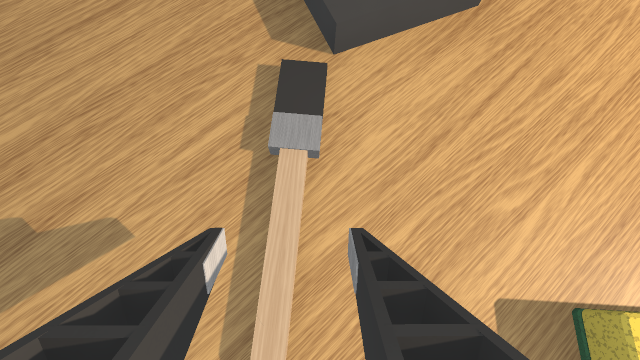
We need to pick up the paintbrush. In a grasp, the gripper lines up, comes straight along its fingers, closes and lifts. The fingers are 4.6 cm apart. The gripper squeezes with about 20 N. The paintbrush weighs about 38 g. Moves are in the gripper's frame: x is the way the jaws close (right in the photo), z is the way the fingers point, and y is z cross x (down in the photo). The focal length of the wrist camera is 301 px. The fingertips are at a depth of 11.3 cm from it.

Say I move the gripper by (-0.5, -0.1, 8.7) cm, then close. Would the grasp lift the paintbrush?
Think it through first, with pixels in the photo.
Open fingertips: (255, 165) and (326, 166)
Their height above the table: 1.1 cm
Way in: clear.
The fingers overlap it by 0.6 cm from their tips.
Width at the pads: 1.8 cm
Once gripped, the pads press on it about 5° from head-on.
Weight: about 38 g
Center of mass: (291, 171)
The pads can hold that.
Answer: Yes

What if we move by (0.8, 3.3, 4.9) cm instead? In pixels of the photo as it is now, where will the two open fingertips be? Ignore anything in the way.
(269, 244) and (350, 244)

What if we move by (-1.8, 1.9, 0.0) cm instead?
(185, 282) and (301, 282)

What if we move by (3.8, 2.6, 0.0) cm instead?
(326, 296) and (437, 296)
